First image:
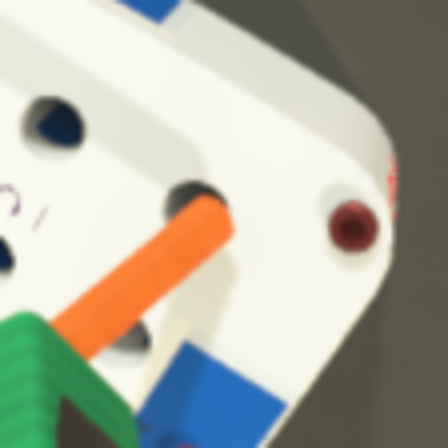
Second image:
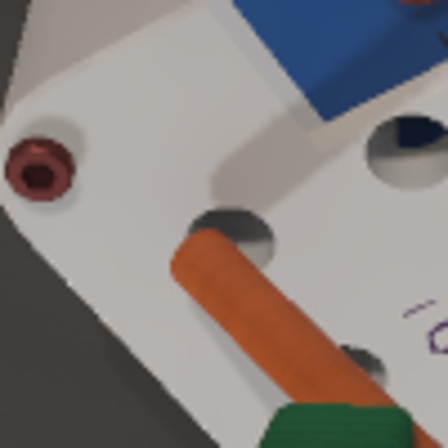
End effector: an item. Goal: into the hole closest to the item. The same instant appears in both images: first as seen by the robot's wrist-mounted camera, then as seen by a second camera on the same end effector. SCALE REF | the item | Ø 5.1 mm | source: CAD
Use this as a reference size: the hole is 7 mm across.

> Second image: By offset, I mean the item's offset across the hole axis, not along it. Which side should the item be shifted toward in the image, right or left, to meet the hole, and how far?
Right, 2.4 mm

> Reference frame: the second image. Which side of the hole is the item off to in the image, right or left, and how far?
Left, 2.4 mm

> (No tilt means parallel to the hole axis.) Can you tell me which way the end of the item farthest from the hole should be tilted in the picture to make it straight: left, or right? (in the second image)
Left

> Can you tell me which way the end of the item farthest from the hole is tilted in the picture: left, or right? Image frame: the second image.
Right

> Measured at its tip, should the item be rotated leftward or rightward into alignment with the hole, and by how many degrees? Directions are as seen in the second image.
Rightward, 34°
